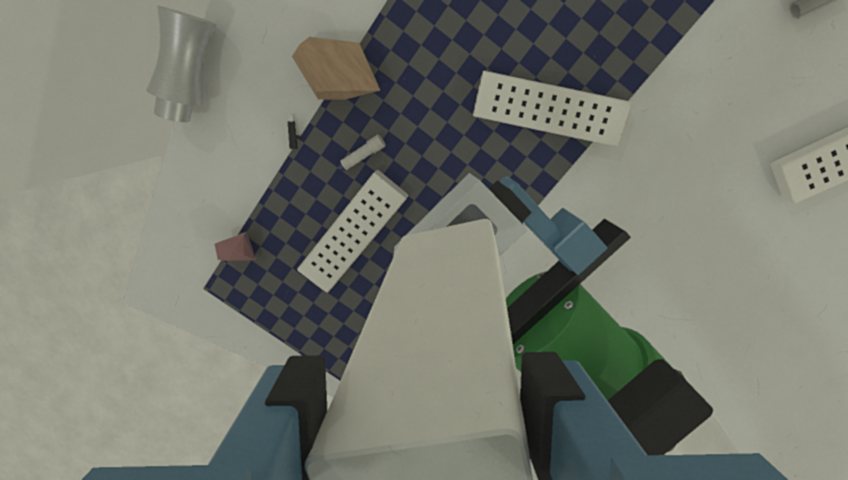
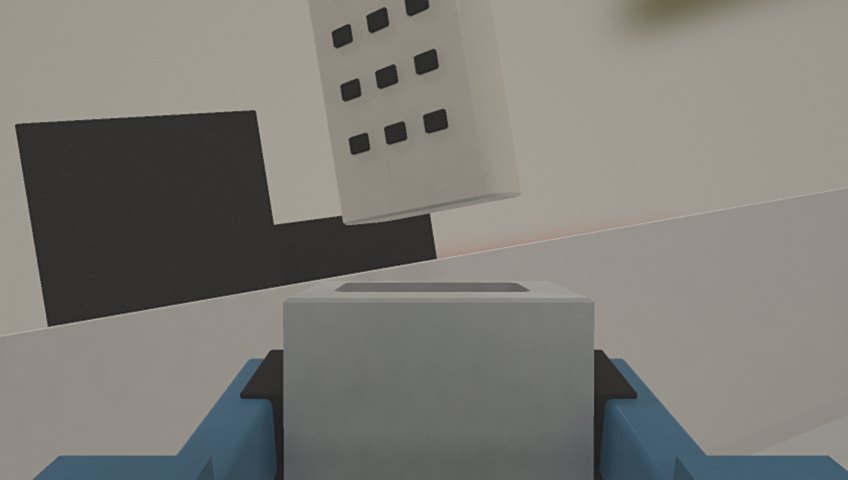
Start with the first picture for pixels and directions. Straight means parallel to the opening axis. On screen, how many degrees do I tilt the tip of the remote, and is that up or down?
6°, down
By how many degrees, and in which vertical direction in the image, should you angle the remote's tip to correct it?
6° down
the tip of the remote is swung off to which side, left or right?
right
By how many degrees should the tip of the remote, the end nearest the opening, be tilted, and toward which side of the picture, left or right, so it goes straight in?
7° to the left
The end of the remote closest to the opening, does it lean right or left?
It leans right.
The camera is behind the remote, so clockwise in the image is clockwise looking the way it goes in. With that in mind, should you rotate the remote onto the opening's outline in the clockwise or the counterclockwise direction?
Rotate it in the counterclockwise direction.
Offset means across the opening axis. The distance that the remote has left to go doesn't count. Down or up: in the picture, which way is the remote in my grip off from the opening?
up
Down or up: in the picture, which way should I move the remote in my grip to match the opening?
down
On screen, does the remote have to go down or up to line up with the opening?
Down
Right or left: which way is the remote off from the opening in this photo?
It's off to the left.
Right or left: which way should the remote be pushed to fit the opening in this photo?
It should be pushed to the right.
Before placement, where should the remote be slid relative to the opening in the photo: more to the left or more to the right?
It should be slid more to the right.
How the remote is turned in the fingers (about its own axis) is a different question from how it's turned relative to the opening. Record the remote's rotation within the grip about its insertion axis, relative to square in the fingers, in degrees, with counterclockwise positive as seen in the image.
+14°
